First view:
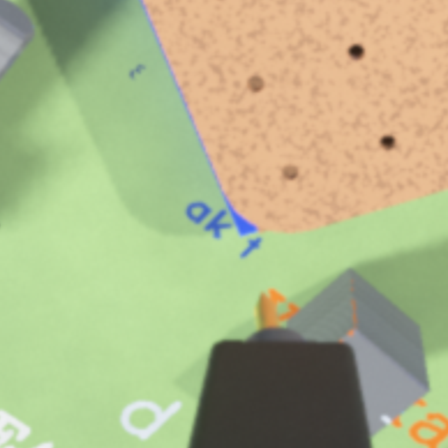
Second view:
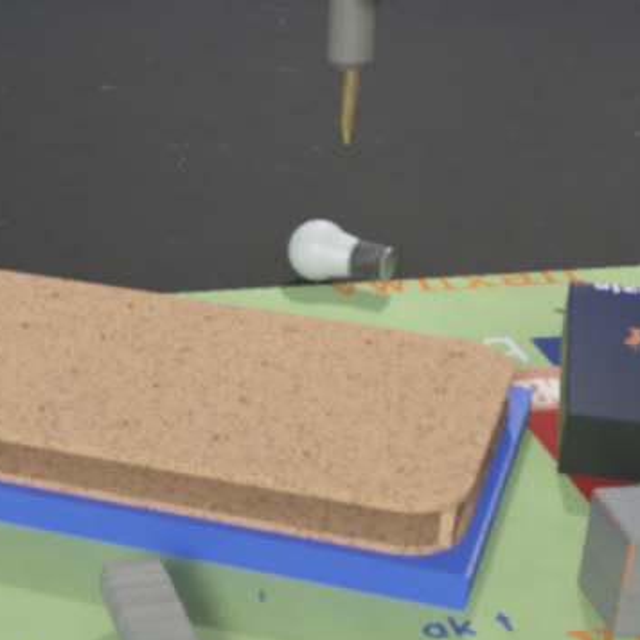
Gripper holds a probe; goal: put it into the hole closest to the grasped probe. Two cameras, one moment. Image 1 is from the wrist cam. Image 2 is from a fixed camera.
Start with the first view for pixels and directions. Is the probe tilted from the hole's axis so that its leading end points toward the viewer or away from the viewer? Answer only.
away

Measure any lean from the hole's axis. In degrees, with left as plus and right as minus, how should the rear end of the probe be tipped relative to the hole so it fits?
+6°

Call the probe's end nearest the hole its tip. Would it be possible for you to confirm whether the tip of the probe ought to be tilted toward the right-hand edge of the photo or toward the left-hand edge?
It ought to be tilted toward the right-hand edge.
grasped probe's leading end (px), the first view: [262, 293]
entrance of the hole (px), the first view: [255, 84]
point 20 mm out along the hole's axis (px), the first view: [251, 125]
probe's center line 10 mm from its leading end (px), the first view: [268, 328]
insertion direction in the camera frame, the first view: [-0.01, -0.37, 0.93]
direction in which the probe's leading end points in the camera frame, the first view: [-0.13, -0.26, 0.96]
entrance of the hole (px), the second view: [311, 454]
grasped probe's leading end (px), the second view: [347, 145]
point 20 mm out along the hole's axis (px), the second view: [318, 379]
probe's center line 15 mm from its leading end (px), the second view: [350, 75]
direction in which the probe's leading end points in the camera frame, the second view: [0.00, 0.93, 0.38]
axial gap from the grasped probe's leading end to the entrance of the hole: 0.0755 m
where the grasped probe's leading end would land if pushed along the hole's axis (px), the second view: [321, 448]
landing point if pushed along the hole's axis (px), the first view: [273, 84]

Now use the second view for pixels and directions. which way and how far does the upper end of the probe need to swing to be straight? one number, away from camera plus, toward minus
-9°

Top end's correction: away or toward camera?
toward

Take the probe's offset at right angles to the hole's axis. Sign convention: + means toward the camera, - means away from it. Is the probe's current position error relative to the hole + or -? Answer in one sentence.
The error is -.

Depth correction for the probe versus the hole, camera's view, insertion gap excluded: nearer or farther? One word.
nearer
